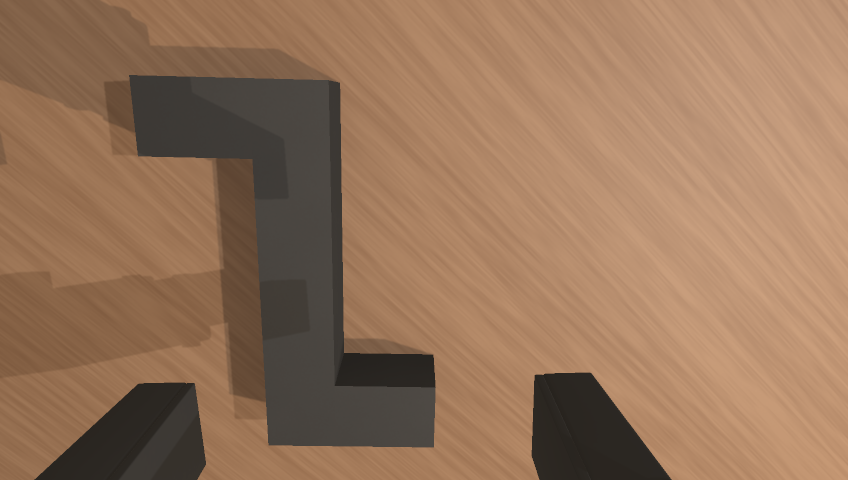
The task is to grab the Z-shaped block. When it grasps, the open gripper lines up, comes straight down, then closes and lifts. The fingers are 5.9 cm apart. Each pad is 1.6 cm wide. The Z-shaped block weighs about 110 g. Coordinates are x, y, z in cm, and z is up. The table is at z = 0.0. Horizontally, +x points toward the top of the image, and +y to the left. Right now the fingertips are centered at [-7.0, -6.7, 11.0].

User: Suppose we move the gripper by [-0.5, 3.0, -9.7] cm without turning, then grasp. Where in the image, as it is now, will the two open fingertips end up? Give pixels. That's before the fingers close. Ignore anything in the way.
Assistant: [224, 277] and [390, 273]

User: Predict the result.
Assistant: It's held firmly, and lifts cleanly.

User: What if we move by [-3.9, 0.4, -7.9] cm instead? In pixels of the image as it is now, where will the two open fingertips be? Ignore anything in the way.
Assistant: [290, 391] and [465, 386]
